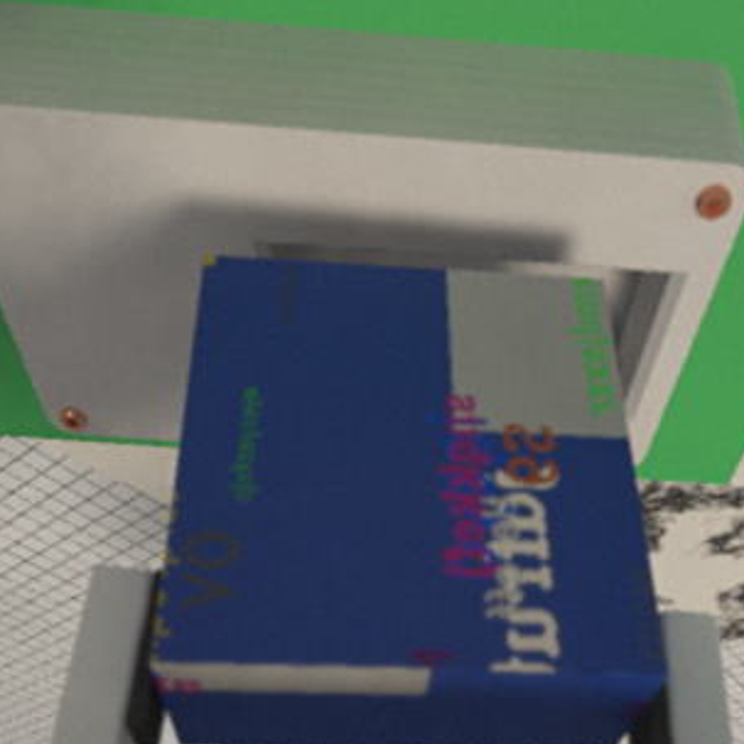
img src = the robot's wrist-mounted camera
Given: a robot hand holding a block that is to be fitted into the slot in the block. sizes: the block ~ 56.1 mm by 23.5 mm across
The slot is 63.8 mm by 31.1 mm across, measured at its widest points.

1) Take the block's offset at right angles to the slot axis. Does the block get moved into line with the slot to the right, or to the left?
right
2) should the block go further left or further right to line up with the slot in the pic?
further right
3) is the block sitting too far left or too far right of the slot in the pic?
too far left
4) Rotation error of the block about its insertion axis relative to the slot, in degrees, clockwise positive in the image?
+2
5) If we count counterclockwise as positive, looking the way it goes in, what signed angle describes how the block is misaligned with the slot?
-2°
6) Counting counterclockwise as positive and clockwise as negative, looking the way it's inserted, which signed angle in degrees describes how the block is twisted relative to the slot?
-2°
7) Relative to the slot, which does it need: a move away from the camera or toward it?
away
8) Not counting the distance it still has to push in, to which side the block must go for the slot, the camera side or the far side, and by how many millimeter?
To the far side, 14.3 mm.
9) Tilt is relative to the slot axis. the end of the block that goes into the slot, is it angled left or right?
left
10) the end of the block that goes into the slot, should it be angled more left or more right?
right
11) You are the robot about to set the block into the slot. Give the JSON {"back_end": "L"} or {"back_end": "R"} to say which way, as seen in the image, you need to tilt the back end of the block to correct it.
{"back_end": "L"}
